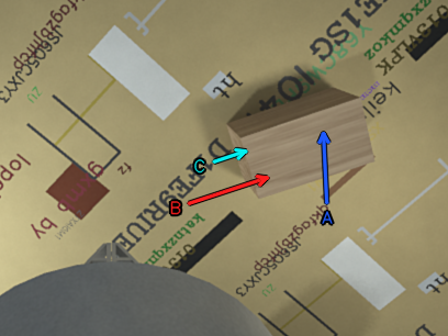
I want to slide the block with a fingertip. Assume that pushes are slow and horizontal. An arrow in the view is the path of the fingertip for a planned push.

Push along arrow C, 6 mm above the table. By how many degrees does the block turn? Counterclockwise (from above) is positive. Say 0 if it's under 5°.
0
